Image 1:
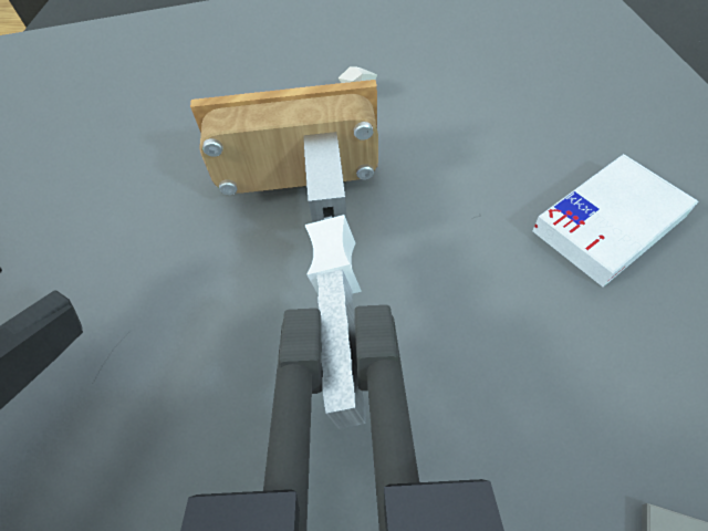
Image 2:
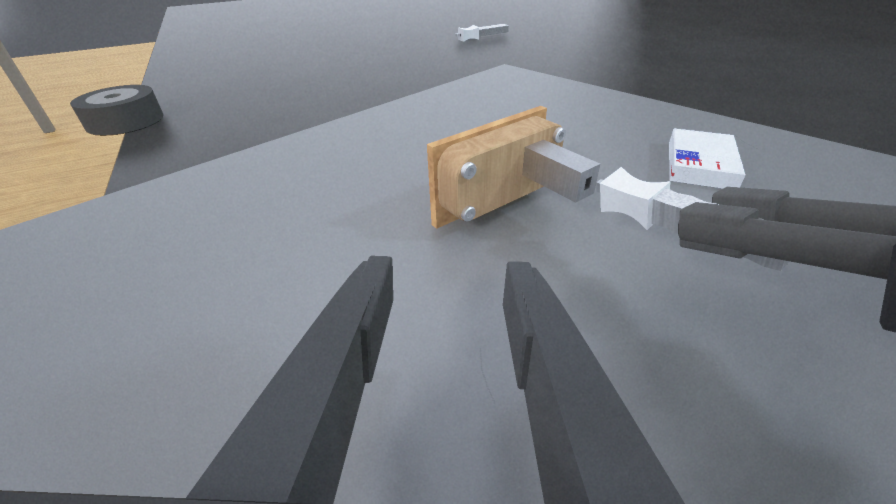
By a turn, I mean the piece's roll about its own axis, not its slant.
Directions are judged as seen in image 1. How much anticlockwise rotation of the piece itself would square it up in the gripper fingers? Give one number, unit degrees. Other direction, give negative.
-14
